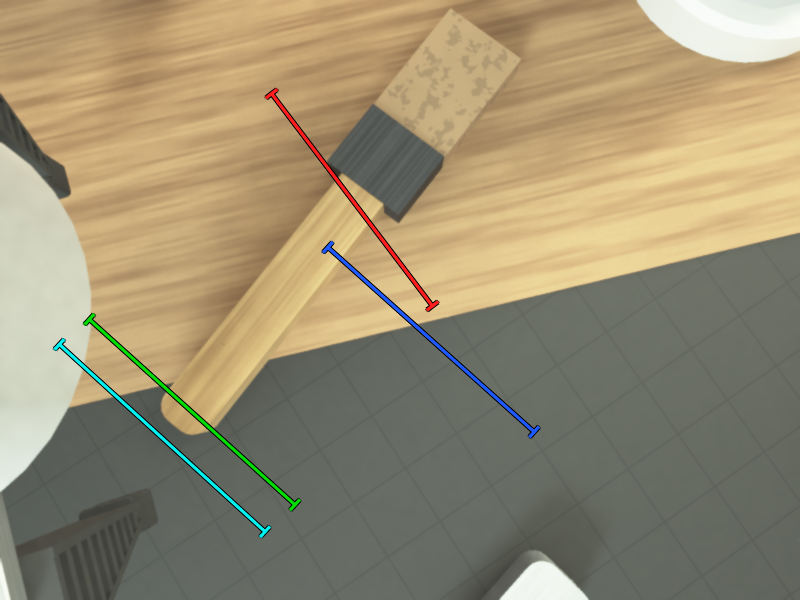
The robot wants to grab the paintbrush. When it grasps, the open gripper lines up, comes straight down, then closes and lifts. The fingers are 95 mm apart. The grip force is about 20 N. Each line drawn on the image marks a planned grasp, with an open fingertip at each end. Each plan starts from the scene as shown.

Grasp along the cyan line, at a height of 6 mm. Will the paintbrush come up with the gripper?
No

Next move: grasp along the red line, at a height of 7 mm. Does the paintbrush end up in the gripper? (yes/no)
yes

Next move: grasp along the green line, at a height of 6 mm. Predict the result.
It's held firmly, and lifts cleanly.
